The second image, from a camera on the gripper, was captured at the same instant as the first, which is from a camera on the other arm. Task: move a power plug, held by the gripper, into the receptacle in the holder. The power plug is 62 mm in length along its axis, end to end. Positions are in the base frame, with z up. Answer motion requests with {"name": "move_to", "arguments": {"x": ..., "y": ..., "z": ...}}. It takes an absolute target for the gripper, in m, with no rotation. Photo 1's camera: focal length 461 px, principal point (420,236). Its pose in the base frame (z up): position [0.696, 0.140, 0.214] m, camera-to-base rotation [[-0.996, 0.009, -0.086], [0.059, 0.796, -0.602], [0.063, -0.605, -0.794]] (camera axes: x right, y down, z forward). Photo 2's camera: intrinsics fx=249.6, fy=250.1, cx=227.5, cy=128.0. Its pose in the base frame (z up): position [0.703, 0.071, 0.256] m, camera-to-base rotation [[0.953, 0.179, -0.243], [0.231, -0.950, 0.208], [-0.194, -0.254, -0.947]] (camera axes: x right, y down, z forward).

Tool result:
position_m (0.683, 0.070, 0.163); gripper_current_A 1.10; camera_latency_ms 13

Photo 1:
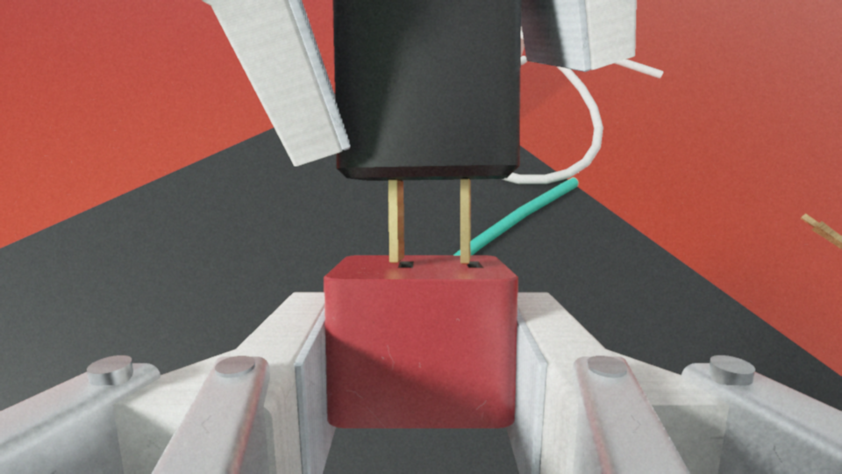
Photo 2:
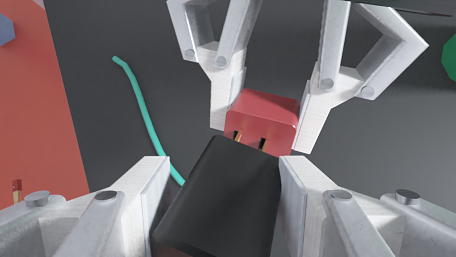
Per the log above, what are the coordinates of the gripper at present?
(0.683, 0.070, 0.163)
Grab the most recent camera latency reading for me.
13 ms
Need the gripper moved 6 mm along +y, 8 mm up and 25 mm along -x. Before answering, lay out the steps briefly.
Now at (0.683, 0.070, 0.163)
Move by (-0.025, 0.006, 0.008)
x: 0.683 - 0.025 = 0.658
y: 0.070 + 0.006 = 0.076
z: 0.163 + 0.008 = 0.171
Answer: {"name": "move_to", "arguments": {"x": 0.658, "y": 0.076, "z": 0.171}}
